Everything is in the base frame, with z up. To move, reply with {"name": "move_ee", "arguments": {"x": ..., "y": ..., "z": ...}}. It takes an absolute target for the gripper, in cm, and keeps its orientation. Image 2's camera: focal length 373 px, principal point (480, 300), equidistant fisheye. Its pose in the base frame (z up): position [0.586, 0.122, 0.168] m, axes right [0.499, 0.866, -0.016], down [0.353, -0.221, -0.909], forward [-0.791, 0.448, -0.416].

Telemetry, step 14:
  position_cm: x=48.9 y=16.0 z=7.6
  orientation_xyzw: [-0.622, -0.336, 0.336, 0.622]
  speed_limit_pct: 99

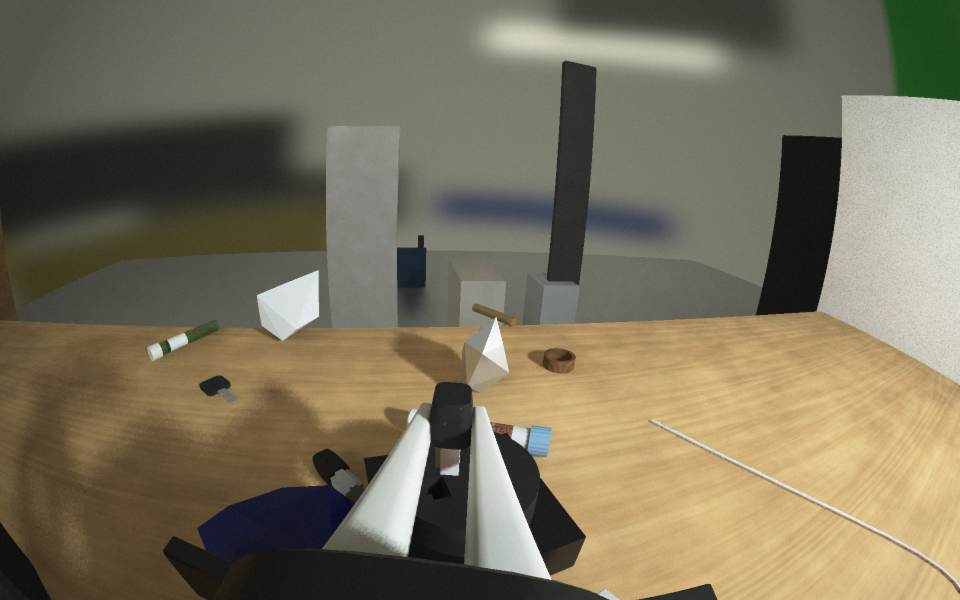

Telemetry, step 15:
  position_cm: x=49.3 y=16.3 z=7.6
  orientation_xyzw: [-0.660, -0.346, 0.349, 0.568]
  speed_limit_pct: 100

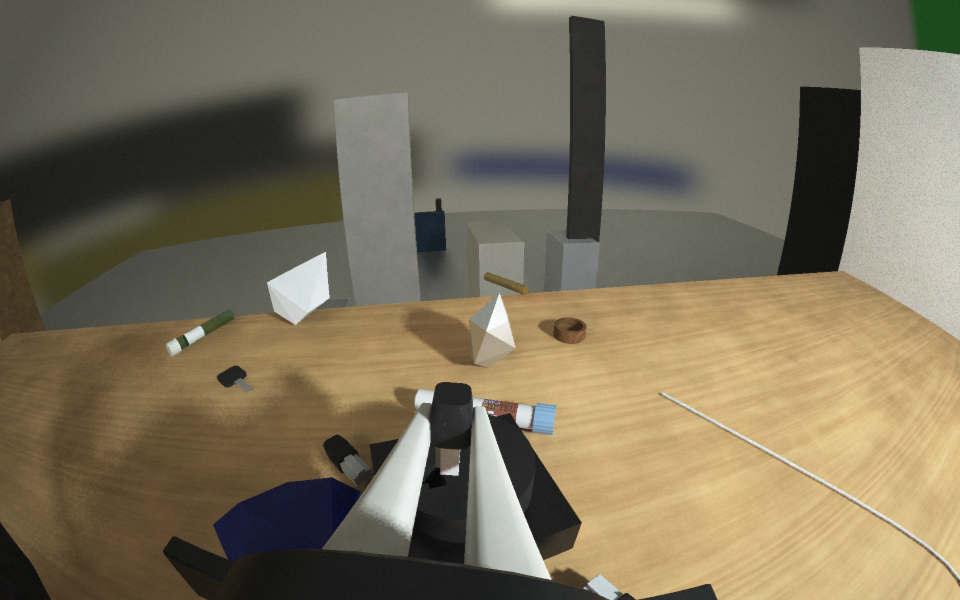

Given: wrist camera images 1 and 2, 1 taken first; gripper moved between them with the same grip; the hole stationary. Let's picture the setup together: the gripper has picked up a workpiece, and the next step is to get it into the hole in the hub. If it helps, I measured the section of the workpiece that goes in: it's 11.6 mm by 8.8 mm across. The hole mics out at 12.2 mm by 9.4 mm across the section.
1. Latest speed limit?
100%
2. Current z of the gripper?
7.6
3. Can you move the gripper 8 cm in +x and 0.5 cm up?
{"name": "move_ee", "arguments": {"x": 57.3, "y": 16.3, "z": 8.1}}
